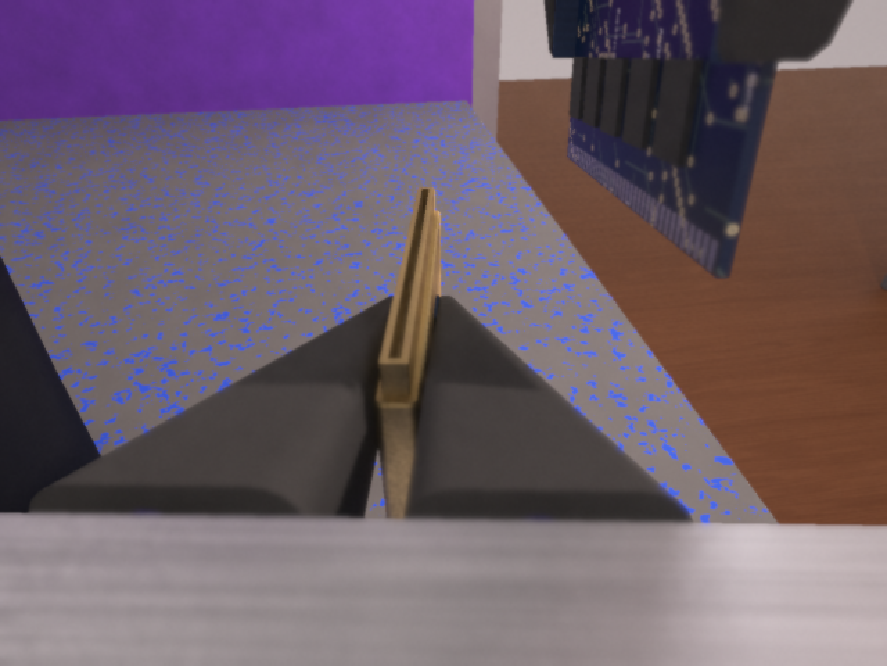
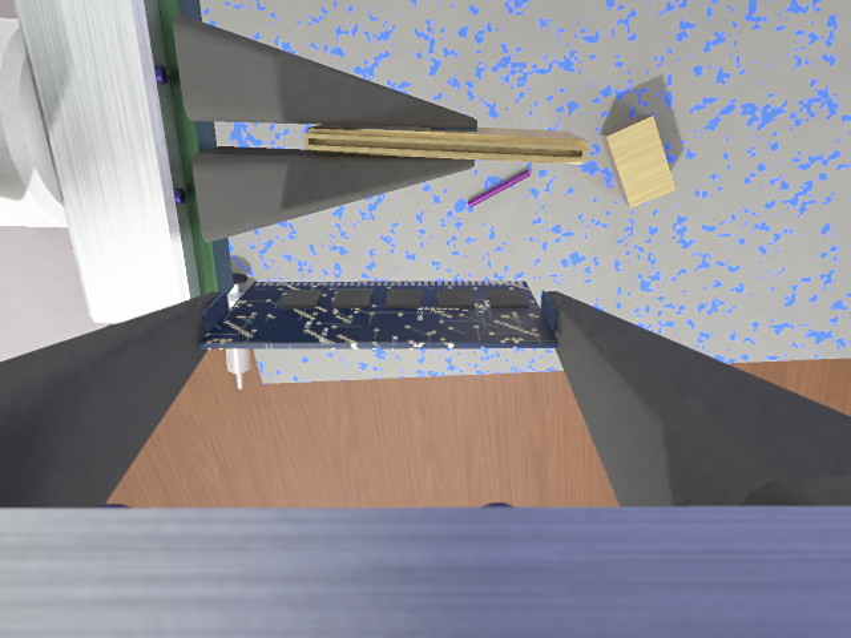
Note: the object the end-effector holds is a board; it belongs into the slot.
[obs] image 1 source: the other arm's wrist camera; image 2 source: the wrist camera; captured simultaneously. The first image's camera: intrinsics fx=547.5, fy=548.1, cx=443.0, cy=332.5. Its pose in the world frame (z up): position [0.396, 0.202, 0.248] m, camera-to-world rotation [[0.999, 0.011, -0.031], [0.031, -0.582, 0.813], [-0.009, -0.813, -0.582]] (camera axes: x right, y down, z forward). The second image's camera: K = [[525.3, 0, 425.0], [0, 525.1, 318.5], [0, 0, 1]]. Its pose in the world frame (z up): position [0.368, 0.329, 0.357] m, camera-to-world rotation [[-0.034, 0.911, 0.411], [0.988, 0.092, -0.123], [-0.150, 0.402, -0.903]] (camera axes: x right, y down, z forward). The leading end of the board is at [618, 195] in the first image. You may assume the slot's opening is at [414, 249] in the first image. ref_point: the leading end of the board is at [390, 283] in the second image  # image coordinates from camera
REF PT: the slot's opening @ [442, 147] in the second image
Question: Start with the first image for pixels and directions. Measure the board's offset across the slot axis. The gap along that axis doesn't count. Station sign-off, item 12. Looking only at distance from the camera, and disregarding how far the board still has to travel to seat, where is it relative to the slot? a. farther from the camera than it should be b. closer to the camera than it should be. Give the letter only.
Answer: b
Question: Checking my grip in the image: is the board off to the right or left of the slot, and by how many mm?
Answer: Right, 39.3 mm
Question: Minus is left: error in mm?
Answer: 39.3 mm
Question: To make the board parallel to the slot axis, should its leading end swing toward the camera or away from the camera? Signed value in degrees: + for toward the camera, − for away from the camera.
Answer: -6
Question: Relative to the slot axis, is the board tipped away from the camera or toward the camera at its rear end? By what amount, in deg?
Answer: 6 deg away
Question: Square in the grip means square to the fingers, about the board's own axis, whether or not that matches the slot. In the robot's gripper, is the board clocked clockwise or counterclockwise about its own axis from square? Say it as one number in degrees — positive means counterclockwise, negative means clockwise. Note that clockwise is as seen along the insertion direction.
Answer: 0
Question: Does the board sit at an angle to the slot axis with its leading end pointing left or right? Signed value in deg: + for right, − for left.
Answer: 1
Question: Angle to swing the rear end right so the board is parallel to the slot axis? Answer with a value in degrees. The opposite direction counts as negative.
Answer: 1
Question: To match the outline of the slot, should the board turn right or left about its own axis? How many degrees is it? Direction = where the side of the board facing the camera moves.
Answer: 2 deg left
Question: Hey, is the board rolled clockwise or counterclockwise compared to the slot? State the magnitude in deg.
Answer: 2 deg counterclockwise
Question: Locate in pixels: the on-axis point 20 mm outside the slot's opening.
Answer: [409, 155]
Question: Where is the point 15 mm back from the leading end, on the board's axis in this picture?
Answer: [628, 105]
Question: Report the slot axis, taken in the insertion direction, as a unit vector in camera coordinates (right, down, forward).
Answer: [0.02, 0.84, 0.54]
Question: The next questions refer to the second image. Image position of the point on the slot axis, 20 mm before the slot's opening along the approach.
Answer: [437, 155]
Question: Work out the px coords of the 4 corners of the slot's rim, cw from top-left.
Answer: [312, 138], [577, 150], [576, 157], [313, 145]
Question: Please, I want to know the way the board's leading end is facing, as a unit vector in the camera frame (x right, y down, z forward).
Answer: [0.00, -0.39, 0.92]
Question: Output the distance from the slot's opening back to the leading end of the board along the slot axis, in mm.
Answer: 16.0
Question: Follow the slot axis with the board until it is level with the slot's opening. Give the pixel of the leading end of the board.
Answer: [398, 267]
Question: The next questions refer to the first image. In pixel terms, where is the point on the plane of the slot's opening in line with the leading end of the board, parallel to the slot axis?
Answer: [605, 275]
